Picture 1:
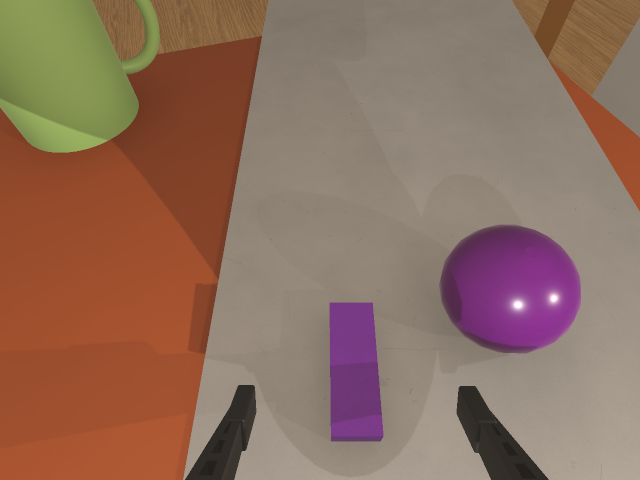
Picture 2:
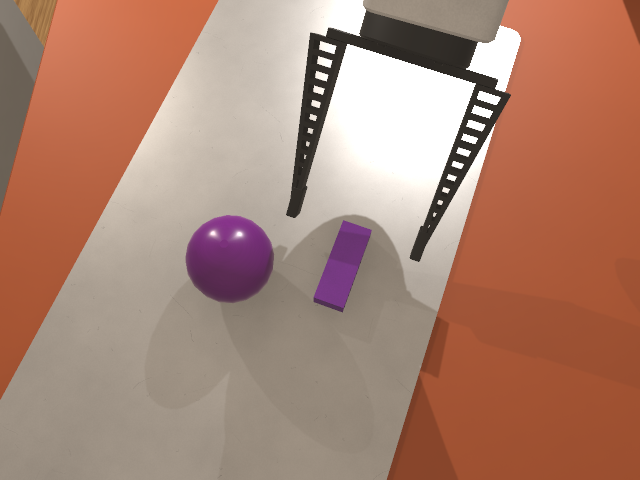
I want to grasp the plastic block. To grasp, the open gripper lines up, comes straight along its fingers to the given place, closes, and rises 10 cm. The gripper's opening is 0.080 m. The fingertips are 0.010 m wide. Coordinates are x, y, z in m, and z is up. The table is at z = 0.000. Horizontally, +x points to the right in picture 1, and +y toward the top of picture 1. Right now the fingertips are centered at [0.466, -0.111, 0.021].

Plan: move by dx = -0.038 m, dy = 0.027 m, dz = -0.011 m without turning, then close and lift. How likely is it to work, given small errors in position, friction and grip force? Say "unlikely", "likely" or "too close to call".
unlikely

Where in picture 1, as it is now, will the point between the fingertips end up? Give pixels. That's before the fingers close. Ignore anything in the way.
[268, 344]
